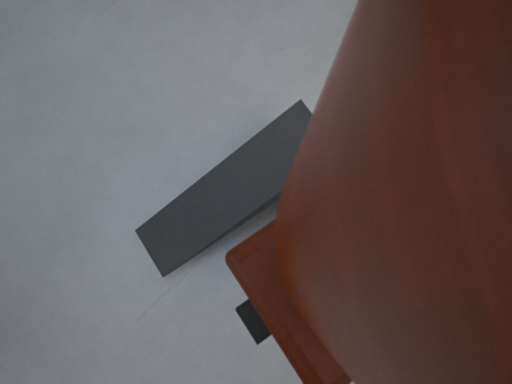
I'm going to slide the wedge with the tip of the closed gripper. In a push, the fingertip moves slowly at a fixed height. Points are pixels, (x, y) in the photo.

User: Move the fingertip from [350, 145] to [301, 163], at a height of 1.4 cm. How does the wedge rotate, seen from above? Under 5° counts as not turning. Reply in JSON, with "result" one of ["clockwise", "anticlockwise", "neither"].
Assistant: {"result": "neither"}
